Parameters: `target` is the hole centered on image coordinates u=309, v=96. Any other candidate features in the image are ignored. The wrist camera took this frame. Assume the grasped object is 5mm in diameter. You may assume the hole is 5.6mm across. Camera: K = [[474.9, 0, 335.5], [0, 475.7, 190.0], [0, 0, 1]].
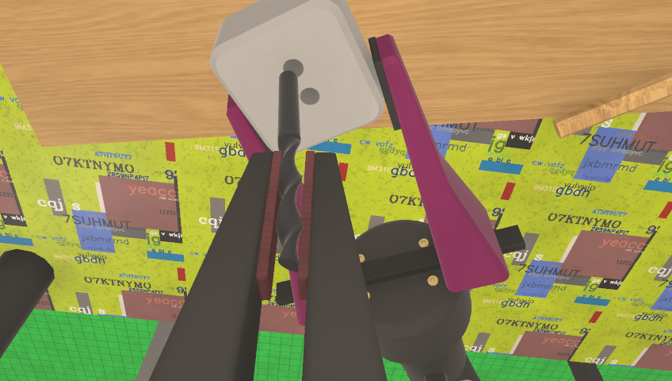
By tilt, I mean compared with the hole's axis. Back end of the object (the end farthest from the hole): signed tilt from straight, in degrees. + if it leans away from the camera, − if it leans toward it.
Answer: -3°
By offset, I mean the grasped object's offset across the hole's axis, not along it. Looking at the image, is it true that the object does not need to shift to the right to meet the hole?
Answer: No
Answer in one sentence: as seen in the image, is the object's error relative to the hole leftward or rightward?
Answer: Its error is leftward.
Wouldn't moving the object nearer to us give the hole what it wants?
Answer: No
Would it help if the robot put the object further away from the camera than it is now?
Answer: Yes
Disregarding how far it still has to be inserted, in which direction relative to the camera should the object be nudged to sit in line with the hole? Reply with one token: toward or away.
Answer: away
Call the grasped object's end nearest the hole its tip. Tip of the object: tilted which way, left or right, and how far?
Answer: 3° to the left
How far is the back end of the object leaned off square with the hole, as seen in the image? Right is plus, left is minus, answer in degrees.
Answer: 3°
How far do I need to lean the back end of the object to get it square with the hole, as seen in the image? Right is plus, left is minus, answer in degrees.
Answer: -3°
